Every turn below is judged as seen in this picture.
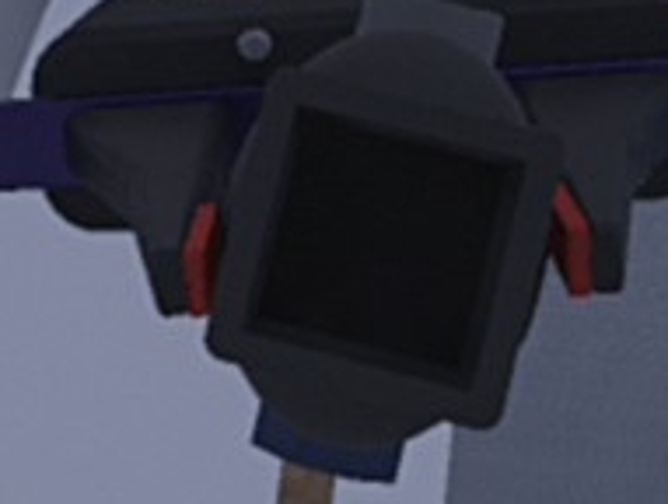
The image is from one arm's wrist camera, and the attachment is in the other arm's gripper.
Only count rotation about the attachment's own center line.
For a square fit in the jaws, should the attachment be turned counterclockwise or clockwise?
counterclockwise
